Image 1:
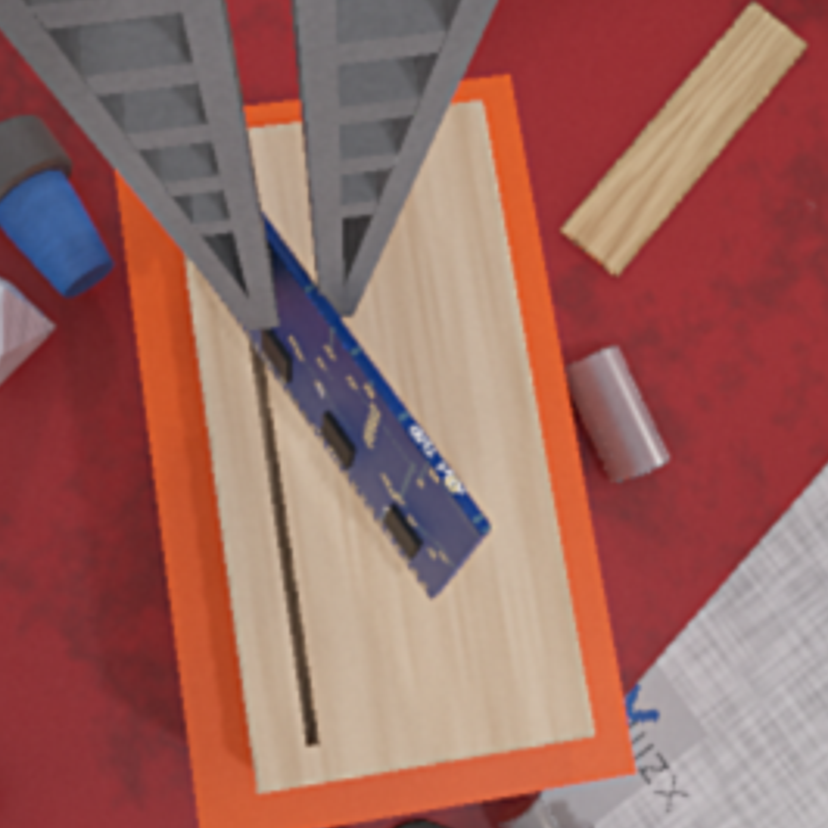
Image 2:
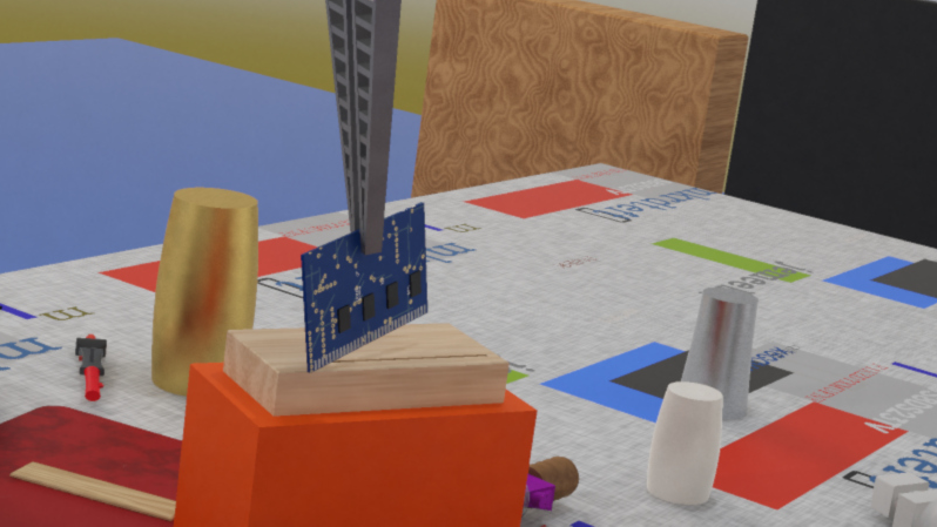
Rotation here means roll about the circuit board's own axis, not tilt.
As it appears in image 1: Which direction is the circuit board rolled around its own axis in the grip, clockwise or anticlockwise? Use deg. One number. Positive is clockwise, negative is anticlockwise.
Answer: -27
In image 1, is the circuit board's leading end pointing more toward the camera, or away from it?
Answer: away
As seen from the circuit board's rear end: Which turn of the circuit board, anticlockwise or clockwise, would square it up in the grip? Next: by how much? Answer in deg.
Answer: 27° clockwise
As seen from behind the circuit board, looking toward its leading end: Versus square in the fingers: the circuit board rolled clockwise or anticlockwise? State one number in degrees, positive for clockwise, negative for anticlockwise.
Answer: -27
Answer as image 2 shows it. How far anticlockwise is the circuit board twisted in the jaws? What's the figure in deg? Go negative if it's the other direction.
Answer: 27
